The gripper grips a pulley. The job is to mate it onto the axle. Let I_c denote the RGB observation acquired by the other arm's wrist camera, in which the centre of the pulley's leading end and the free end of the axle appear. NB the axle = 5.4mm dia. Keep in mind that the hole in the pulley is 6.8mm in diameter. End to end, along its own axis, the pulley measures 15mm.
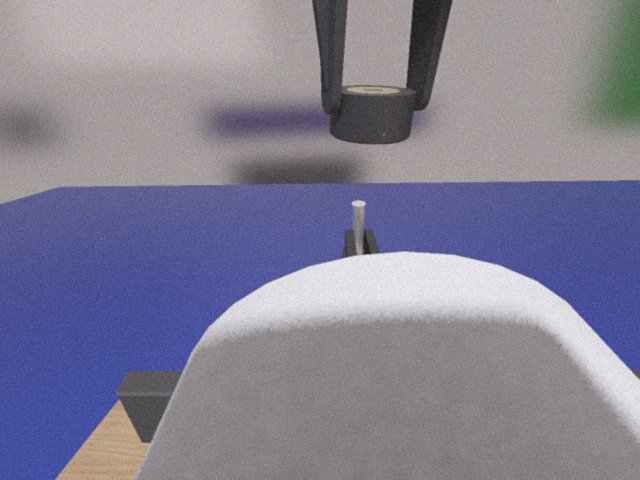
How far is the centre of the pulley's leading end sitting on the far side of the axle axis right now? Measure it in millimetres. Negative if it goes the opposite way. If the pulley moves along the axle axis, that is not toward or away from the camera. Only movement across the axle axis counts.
6.3

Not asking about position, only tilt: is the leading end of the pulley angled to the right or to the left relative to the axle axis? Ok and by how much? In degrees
Left, 1.8°

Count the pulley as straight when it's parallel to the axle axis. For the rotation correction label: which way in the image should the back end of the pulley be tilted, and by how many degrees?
Left, 1.8°

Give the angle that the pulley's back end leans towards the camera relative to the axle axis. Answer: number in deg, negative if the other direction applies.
-1.0
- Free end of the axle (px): (358, 203)
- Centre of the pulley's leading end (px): (369, 134)
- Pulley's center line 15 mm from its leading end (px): (372, 90)
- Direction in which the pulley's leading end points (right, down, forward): [-0.02, 0.86, 0.51]
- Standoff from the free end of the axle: 25.2 mm
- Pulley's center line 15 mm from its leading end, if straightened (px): (371, 90)
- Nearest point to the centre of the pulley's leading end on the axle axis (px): (361, 139)
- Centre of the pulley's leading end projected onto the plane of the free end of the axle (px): (366, 197)
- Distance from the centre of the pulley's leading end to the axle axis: 6.9 mm
